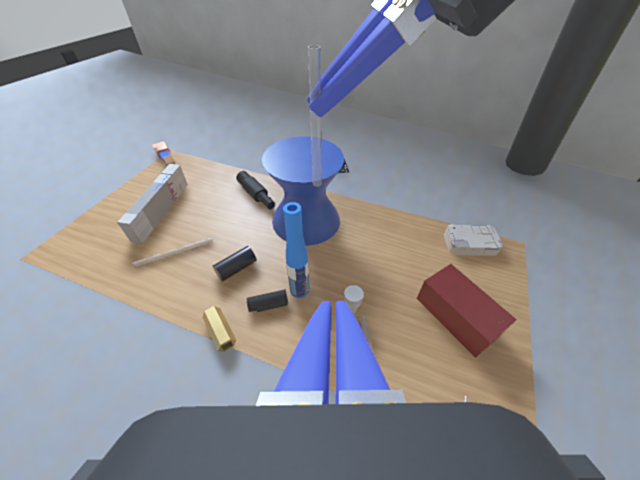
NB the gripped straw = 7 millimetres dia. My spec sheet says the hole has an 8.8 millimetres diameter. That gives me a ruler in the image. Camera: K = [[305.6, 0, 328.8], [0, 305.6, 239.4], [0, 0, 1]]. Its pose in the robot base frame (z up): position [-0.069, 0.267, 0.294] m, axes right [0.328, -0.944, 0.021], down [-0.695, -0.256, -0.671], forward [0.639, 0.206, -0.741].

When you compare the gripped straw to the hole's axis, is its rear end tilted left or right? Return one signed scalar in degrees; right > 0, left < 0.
0

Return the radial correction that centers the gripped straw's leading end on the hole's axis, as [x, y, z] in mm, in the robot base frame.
[-6.7, 20.0, 0.0]

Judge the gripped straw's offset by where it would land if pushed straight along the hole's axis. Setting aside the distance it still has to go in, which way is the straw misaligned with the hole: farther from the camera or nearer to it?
Nearer

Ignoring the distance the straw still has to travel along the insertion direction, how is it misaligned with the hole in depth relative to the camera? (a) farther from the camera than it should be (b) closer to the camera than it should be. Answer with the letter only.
b

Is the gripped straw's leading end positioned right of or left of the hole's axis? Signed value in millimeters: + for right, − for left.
21.0

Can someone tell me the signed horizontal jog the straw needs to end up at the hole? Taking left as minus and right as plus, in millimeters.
-21.0 mm

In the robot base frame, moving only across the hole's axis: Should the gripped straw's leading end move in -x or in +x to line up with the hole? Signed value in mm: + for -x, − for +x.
6.7

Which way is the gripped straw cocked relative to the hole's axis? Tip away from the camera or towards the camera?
Towards
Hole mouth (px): (292, 207)
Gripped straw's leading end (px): (317, 183)
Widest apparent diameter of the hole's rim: 11 px
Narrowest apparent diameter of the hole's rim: 7 px
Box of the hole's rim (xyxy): [286, 204, 297, 211]
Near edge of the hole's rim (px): (292, 211)
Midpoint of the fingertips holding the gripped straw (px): (312, 108)
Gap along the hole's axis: 25.3 mm
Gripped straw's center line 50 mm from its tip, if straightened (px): (316, 121)
